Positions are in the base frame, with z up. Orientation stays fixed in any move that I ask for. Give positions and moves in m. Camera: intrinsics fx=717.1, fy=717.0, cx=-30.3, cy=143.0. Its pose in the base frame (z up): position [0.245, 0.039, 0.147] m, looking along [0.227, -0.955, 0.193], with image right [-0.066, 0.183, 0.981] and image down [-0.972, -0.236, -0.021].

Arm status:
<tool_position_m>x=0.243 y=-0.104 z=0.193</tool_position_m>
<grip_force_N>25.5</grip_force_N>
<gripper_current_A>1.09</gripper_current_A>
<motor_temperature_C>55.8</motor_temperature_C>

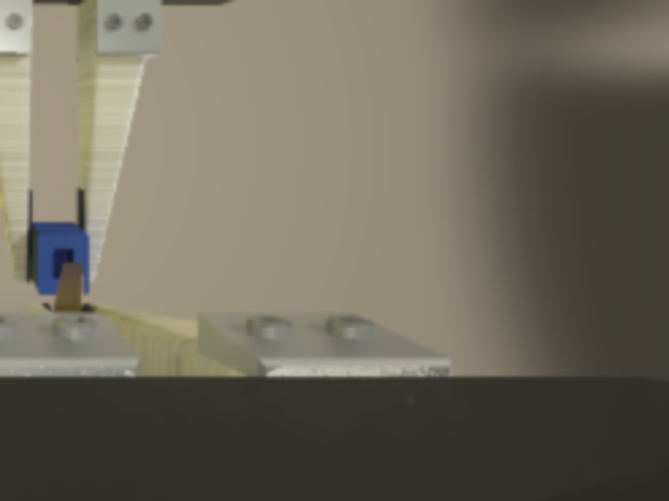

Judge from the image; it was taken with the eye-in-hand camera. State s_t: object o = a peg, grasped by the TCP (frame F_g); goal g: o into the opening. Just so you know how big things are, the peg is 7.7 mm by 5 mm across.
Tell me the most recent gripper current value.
1.09 A
